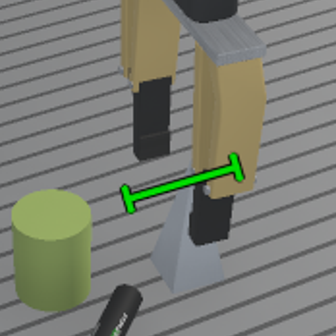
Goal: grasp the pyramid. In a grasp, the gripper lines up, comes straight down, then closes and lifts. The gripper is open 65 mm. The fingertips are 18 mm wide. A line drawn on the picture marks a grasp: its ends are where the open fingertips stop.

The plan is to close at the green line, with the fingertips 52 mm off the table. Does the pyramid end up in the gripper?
Yes
